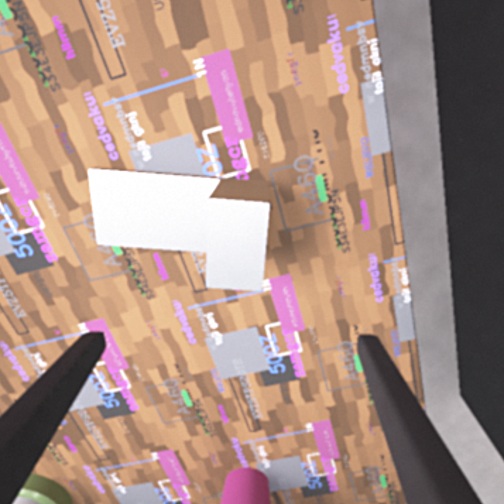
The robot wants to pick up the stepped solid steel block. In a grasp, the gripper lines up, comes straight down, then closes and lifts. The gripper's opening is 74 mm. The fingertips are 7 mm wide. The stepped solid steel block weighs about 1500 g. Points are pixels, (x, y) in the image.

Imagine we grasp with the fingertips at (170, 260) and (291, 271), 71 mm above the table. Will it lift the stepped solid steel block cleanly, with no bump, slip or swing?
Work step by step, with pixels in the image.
Way in: clear.
Between the pads: nothing. They close 5 mm short of it.
Answer: No
